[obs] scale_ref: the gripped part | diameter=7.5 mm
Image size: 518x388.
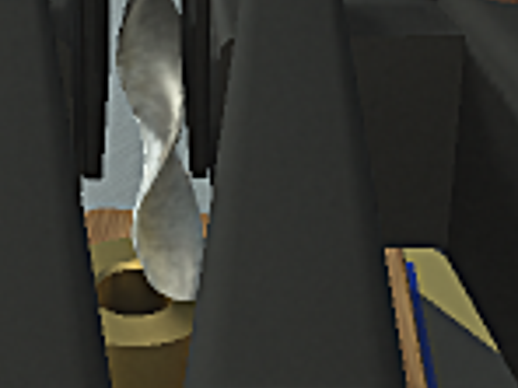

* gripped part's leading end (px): (171, 285)
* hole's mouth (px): (135, 287)
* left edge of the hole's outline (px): (95, 287)
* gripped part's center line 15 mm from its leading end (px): (160, 151)
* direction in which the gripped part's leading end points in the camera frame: [0.08, 0.97, 0.21]
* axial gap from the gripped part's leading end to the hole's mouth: 1.5 mm
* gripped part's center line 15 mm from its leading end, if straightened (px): (171, 157)
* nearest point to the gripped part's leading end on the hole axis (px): (135, 275)
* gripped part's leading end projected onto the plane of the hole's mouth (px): (171, 297)
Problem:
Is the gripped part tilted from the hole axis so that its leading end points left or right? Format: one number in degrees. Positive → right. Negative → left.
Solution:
4
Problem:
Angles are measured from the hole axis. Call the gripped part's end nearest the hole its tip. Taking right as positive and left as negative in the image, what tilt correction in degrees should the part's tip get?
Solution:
-4°
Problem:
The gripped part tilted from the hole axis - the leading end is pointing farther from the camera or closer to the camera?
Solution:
closer
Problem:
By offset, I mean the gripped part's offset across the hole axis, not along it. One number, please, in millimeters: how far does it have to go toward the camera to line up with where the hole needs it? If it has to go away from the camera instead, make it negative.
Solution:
-1.8 mm
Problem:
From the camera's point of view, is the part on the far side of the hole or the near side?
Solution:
The near side
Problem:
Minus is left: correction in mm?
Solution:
-3.8 mm
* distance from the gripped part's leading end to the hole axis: 4.2 mm
